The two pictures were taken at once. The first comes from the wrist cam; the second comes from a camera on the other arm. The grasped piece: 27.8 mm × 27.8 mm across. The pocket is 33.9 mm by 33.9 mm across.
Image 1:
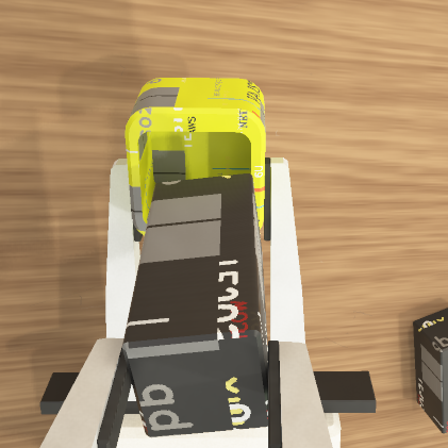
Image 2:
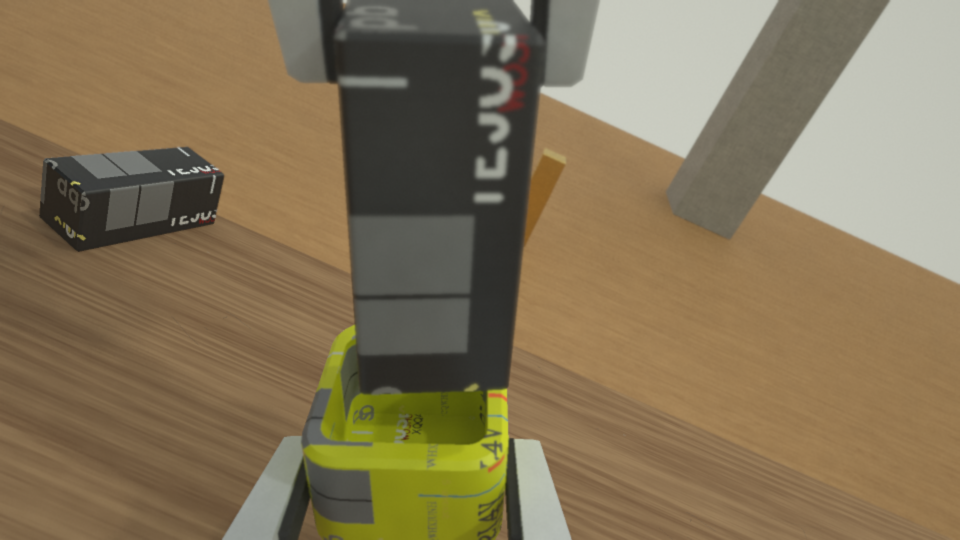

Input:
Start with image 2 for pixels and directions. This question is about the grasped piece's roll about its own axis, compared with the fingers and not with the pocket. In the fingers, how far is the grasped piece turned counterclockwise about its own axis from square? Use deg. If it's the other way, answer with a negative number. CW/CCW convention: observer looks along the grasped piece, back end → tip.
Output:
7
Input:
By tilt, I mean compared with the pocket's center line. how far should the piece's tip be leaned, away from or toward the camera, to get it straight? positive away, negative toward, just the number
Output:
-2°
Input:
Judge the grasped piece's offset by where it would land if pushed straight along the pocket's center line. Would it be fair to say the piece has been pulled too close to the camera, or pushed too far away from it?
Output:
pulled
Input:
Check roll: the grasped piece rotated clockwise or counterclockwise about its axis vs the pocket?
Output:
counterclockwise
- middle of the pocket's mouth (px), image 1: [195, 182]
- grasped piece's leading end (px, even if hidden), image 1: [209, 217]
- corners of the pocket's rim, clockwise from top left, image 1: [136, 131], [251, 132], [250, 229], [143, 228]
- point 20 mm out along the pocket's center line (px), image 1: [189, 216]
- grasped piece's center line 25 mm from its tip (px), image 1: [206, 271]
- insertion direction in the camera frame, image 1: [0.01, -0.45, 0.89]
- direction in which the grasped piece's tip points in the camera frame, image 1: [-0.02, -0.48, 0.88]
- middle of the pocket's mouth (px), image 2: [411, 384]
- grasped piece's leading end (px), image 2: [432, 346]
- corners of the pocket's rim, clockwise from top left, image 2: [348, 335], [488, 339], [487, 445], [316, 440]
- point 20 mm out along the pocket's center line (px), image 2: [408, 310]
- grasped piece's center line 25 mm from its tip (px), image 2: [433, 241]
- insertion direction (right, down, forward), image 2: [-0.03, 0.85, 0.53]
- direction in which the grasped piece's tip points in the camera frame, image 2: [-0.05, 0.83, 0.55]
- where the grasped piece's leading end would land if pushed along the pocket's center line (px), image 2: [433, 398]
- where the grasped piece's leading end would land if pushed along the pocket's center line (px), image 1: [212, 193]
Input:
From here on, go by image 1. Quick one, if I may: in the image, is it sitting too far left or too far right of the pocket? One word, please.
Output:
right
